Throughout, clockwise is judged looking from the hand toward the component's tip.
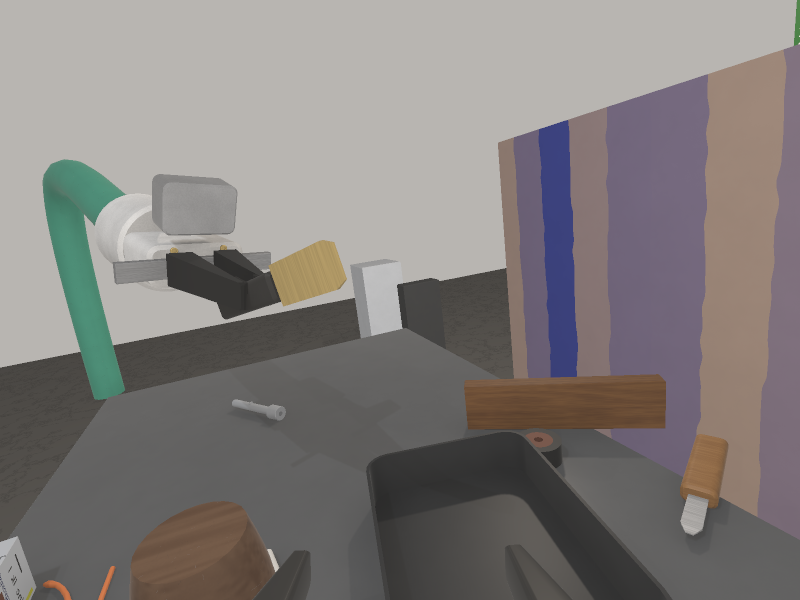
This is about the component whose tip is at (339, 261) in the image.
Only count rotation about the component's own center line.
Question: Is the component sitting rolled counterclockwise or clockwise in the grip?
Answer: clockwise

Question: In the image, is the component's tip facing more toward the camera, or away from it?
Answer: toward

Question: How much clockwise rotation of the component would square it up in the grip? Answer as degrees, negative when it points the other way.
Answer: -8
